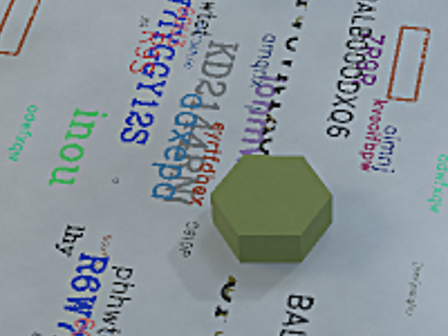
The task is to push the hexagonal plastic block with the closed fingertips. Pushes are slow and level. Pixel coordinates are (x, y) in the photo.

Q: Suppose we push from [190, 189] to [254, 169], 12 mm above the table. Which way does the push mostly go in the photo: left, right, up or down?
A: right

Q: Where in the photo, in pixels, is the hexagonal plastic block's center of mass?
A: [271, 208]

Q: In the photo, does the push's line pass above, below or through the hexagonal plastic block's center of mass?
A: Above it

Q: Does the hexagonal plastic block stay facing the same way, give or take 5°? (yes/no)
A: no
